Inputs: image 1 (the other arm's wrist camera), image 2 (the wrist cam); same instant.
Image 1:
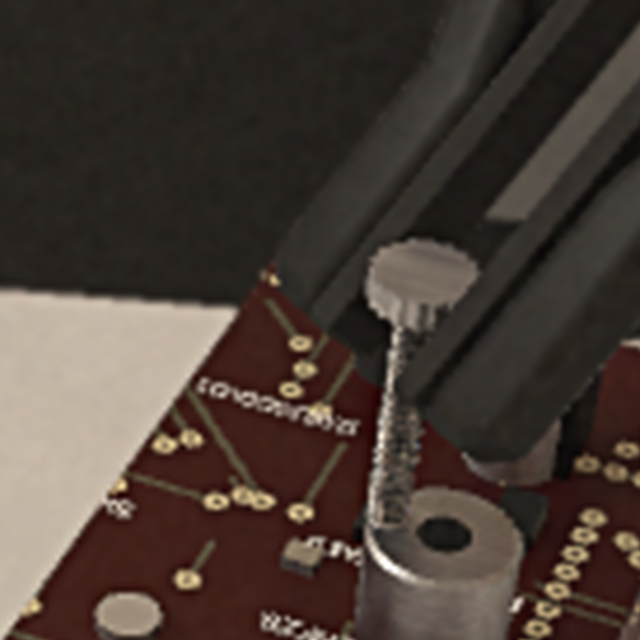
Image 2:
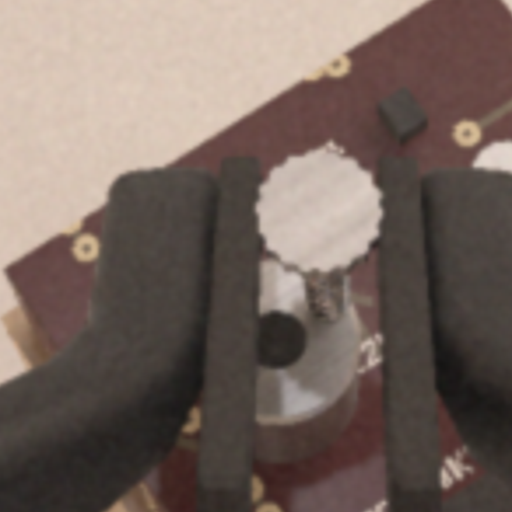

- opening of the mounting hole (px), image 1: [444, 534]
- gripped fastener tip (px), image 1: [387, 517]
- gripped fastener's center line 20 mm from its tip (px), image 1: [423, 284]
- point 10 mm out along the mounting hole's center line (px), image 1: [461, 419]
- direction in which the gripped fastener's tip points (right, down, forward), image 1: [-0.05, 0.73, 0.68]
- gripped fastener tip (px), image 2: [328, 301]
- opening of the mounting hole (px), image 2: [276, 339]
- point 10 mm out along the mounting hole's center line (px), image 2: [274, 302]
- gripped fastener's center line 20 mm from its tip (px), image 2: [319, 215]
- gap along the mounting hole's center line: 0.2 mm
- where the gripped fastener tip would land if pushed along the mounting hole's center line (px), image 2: [328, 302]
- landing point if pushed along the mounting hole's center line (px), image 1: [386, 519]

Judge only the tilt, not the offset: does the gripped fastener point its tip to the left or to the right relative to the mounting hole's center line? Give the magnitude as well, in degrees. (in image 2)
right, 2 degrees

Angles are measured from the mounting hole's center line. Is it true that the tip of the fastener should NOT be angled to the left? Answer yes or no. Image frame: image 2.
no

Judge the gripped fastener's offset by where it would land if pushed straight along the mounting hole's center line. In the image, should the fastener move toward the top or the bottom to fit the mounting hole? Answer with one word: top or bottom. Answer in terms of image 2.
bottom

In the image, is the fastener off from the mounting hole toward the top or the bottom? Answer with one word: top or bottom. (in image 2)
top

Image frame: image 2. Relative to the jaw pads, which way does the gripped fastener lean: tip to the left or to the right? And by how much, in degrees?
right, 2 degrees

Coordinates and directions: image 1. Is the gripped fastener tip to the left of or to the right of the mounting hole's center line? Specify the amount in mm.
left, 4.1 mm

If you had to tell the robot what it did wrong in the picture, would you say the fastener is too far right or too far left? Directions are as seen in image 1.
I'd say it's too far left.
